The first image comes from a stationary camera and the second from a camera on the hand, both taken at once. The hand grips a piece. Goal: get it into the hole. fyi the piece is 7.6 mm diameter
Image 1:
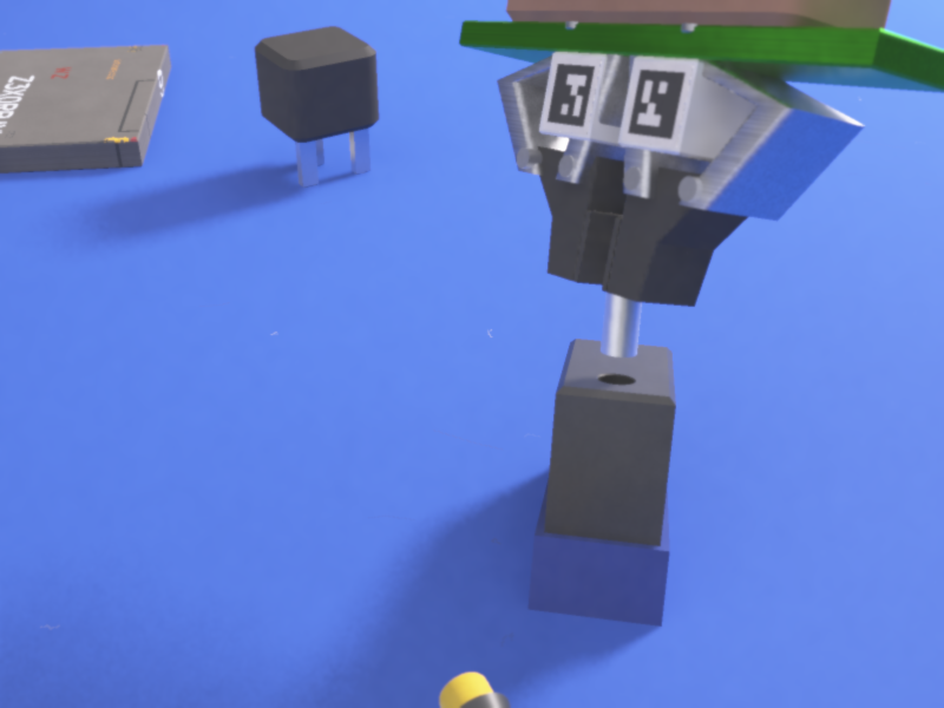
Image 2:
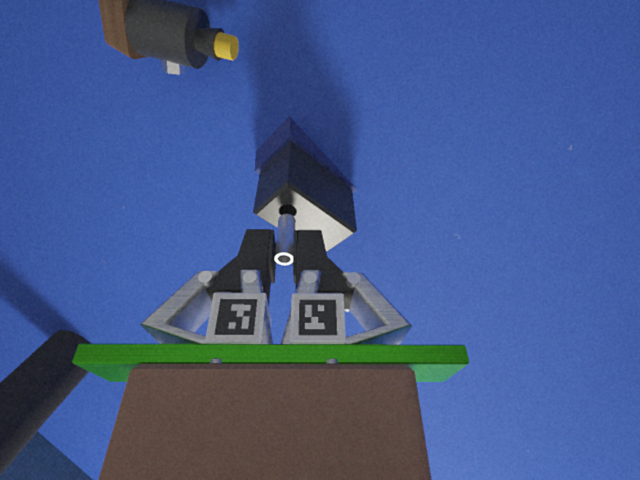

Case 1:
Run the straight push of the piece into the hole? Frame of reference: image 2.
Yes. It's lined up and straight, so push it straight in.
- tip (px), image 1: (618, 352)
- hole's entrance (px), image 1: (616, 379)
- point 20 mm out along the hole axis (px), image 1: (624, 287)
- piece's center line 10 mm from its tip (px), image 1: (623, 306)
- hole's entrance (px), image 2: (287, 211)
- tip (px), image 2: (287, 220)
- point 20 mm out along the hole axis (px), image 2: (285, 244)
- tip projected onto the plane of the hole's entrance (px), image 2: (287, 211)
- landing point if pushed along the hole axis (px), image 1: (616, 379)
